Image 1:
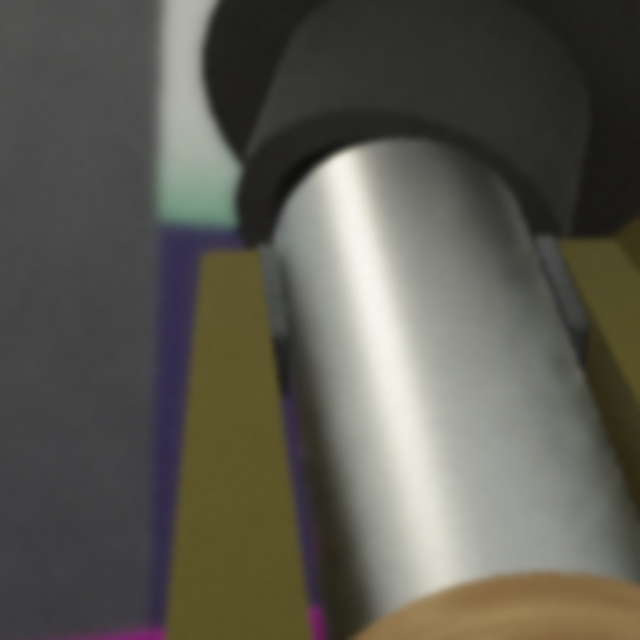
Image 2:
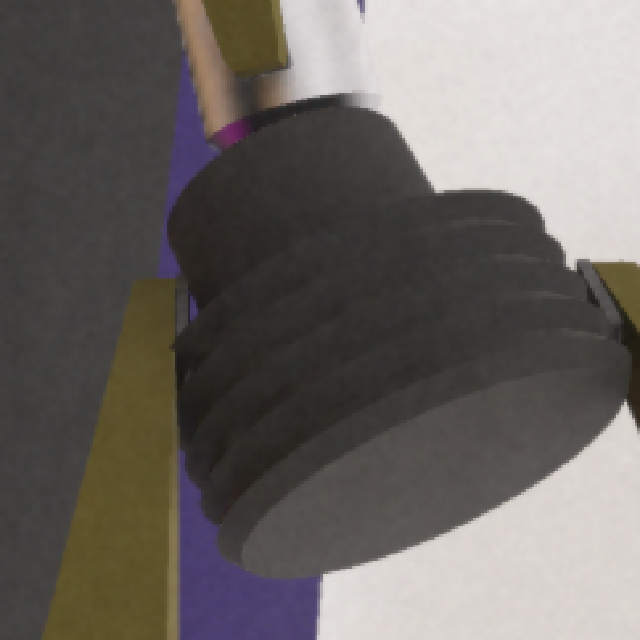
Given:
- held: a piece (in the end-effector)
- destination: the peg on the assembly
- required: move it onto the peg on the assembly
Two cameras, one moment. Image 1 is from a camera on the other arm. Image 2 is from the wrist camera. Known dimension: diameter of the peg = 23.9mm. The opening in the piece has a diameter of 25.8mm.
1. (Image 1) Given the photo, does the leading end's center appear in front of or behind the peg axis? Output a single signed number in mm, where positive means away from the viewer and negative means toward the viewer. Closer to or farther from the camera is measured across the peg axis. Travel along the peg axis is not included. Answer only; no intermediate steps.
3
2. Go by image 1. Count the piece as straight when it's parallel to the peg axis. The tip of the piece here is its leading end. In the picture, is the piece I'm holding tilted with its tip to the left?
Yes
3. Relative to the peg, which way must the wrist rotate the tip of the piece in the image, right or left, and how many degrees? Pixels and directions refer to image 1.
Right, 21 degrees
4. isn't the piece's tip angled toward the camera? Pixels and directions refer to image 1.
no
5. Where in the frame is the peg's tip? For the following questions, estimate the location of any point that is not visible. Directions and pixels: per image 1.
[395, 239]
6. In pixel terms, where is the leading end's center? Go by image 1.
[393, 236]
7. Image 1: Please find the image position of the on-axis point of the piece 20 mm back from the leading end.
[429, 109]
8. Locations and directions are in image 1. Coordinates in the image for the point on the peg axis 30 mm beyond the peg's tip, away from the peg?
[361, 106]
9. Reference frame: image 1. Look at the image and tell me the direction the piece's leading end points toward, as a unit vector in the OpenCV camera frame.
[-0.32, 0.66, -0.69]
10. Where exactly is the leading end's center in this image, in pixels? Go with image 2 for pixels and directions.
[284, 191]
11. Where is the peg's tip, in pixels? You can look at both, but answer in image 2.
[298, 136]
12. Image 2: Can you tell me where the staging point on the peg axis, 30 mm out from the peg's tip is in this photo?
[353, 357]
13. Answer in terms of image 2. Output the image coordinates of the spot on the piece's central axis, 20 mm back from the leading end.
[348, 315]
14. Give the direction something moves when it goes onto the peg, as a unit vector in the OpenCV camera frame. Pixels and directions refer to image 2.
[-0.22, -0.96, 0.17]
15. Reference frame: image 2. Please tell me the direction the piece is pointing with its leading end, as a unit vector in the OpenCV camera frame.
[-0.34, -0.79, 0.51]
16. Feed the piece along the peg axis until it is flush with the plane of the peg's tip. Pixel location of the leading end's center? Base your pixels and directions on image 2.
[272, 142]
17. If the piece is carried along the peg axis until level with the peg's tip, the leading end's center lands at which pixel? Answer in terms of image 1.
[402, 269]
